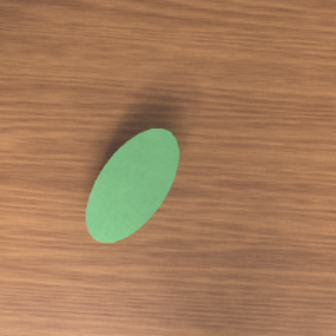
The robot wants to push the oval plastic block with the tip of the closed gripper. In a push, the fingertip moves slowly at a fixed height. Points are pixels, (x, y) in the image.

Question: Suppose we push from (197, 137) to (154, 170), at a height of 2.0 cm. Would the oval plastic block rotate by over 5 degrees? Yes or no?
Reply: No
